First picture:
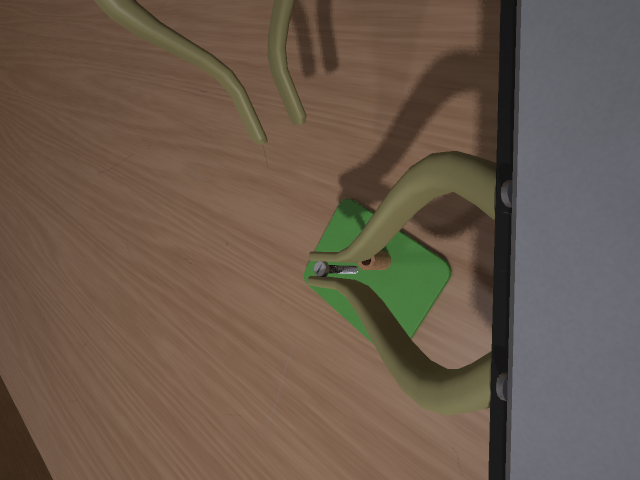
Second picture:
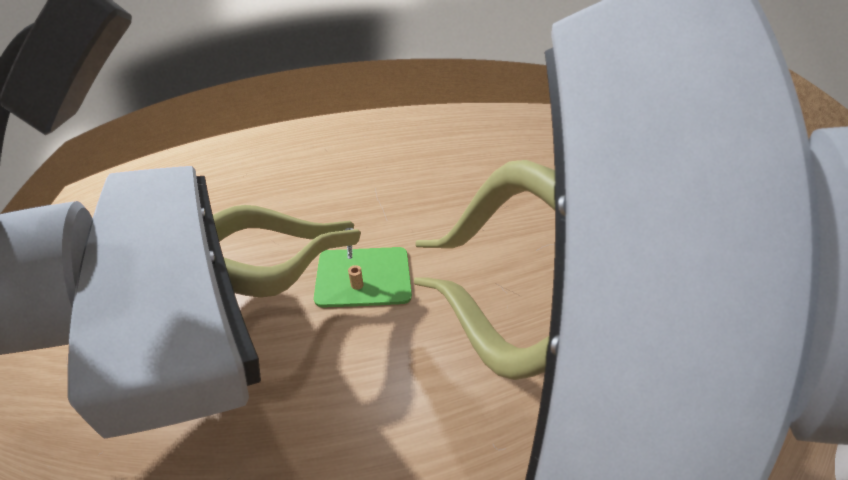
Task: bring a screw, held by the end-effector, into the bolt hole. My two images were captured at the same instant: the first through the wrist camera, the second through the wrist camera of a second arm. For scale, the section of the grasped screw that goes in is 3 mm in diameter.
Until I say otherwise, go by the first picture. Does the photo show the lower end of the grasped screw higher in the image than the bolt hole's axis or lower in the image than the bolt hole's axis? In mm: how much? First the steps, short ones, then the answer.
Tip at (355, 269), bolt hole at (365, 260)
Gap along the axis ≈ 7.6 mm
Pushed straight in, it lands at (366, 269)
Its miss has a component of 9.6 px down in the image
Scale that way ≈ 2.55 px/mm
Offset = 9.6 / 2.55 = 3.8 mm
=> 3.8 mm lower
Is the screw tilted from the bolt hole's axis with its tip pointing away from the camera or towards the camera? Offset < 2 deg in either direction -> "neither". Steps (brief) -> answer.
If it were straight, the screw would be seen about 33° from end-on
It's seen about 39° from end-on
Its back end leans 39 - 33 = 6° away from the camera, so its tip points towards the camera
=> Towards
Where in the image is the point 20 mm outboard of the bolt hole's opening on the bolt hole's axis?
(336, 258)
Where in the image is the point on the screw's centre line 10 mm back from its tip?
(338, 269)
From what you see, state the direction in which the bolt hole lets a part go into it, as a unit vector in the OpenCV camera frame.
[0.61, 0.06, 0.79]
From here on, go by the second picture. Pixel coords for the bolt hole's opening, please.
(354, 270)
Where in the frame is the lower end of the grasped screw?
(349, 257)
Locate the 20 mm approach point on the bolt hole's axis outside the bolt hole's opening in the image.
(351, 245)
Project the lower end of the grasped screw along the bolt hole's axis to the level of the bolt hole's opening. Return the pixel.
(351, 266)
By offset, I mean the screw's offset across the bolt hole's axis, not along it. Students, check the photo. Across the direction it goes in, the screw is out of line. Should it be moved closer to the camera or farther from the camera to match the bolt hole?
Closer
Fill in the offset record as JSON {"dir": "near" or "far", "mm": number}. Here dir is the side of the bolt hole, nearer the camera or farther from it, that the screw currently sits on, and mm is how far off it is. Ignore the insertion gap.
{"dir": "far", "mm": 3.4}
